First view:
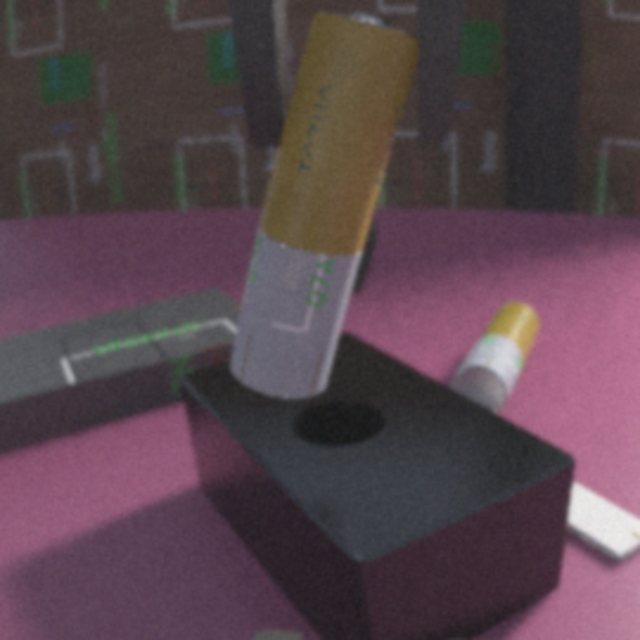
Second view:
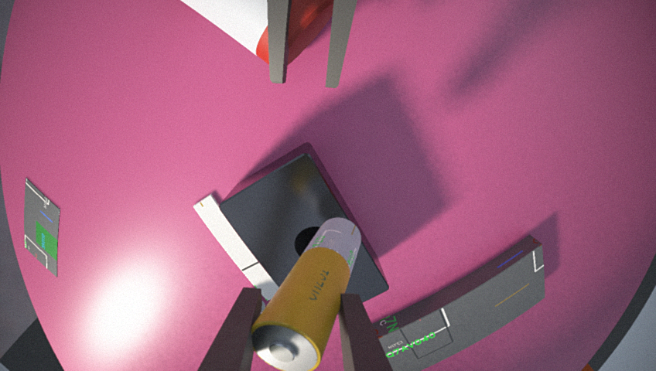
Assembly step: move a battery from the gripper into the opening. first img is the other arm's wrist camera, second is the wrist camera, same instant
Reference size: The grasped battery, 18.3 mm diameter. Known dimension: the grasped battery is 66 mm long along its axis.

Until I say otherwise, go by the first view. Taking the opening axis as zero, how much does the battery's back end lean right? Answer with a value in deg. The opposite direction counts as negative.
+16
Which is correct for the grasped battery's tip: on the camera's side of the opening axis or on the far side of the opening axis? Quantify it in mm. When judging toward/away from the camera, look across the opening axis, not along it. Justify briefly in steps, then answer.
The first view: tip at [278, 374], opening at [338, 422]
The second view: tip at [339, 237], opening at [314, 244]
Let g be the gap along the axis, d the offset away from the first view's camera, and s the offset to the right in the first view
s ≈ -11.4 mm
In the first view it looks 9.7 mm out along the axis: 0.88 g + 0.47 d + 0.02 s = 9.7
In the second view it looks -3.0 mm out along the axis: 0.48 g + 0.87 d + 0.06 s = -3.0
Solving: g = 18.0 mm, d = -12.6 mm
Answer: Camera's side, 12.6 mm
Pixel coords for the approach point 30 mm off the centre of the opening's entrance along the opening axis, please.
[330, 289]
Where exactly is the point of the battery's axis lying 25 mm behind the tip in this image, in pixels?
[307, 249]
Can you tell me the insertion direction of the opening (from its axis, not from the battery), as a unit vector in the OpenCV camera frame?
[-0.01, 0.91, 0.42]
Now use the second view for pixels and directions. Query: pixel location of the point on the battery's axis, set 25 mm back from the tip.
[325, 267]
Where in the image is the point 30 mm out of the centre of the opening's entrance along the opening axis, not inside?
[315, 280]
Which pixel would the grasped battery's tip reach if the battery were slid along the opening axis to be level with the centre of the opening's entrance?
[336, 220]
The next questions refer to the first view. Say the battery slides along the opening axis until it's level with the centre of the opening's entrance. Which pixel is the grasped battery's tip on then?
[286, 457]
